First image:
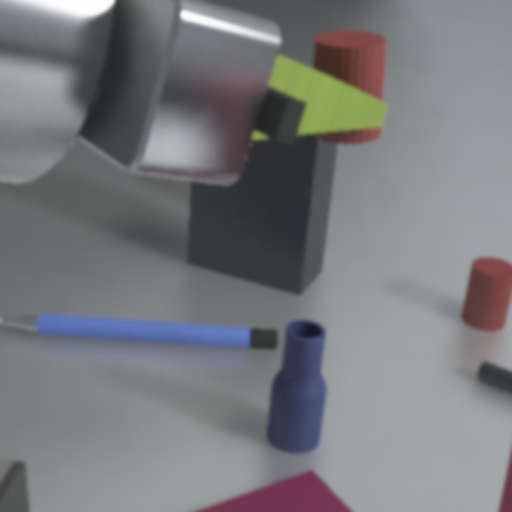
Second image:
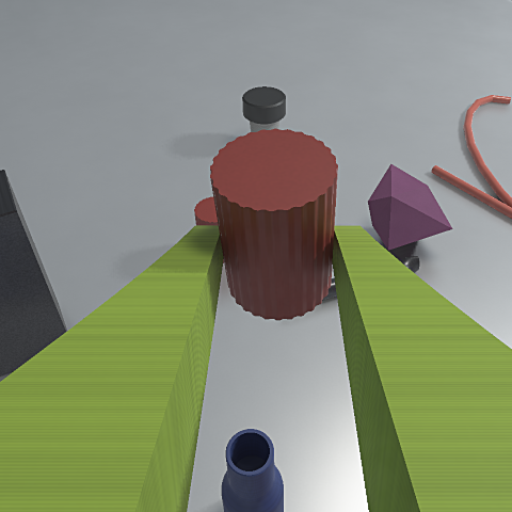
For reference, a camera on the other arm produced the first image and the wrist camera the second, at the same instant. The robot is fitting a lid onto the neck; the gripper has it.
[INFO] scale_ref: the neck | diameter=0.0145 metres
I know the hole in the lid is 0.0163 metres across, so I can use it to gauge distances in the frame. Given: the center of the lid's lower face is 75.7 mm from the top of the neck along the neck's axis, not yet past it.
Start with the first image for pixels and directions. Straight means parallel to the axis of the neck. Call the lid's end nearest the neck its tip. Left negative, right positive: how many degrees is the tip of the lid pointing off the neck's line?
5°
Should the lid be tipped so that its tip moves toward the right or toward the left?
Its tip should move toward the left.
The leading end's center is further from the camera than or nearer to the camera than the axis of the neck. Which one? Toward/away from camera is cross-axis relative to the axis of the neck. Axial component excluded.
nearer
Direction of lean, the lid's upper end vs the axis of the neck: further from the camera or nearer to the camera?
nearer
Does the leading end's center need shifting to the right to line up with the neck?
no
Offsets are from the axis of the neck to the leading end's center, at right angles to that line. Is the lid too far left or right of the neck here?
right
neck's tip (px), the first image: [306, 329]
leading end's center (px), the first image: [346, 132]
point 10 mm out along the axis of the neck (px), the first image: [308, 305]
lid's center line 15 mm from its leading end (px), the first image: [348, 85]
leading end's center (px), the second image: [279, 276]
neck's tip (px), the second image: [249, 451]
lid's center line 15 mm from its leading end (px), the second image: [276, 225]
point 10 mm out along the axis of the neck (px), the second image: [248, 434]
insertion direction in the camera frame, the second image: [0.00, 0.76, 0.65]
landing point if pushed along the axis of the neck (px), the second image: [279, 453]
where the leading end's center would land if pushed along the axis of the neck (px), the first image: [320, 341]
